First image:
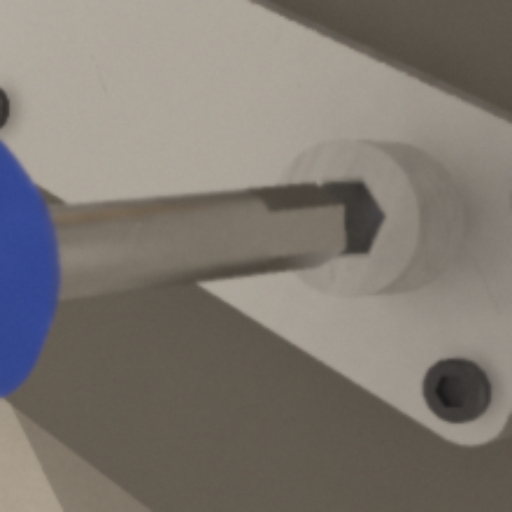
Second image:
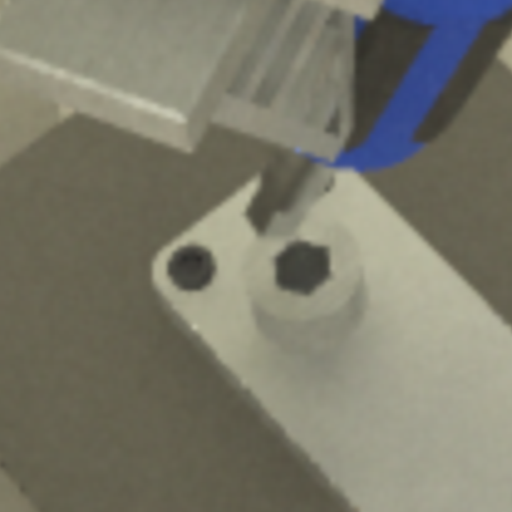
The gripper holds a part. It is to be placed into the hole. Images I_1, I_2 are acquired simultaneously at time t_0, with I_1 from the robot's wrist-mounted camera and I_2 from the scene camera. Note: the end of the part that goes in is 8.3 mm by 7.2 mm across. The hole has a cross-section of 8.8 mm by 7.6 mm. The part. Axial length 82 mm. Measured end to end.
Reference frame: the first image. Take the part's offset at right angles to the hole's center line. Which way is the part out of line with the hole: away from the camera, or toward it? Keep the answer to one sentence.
It is out of line toward the camera.
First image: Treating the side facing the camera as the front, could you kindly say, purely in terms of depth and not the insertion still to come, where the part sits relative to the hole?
In front of it
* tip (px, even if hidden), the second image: [273, 216]
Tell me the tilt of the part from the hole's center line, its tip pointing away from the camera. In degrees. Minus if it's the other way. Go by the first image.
-18
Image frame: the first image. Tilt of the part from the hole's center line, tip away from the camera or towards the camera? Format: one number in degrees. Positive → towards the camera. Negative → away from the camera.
18
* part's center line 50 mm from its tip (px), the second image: [369, 44]
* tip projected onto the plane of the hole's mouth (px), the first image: [374, 223]
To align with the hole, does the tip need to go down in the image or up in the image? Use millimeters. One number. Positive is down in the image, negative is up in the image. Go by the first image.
-0.6
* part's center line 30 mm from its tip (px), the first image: [71, 250]
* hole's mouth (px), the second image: [302, 265]
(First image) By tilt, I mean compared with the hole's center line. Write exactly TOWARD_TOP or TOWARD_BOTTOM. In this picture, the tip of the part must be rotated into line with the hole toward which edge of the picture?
TOWARD_BOTTOM
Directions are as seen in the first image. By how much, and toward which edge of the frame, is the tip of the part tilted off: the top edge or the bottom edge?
4° toward the top edge
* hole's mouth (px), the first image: [342, 217]
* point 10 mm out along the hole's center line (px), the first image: [295, 218]
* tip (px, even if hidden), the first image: [320, 224]
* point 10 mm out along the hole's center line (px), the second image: [296, 232]
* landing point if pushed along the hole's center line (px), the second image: [280, 254]
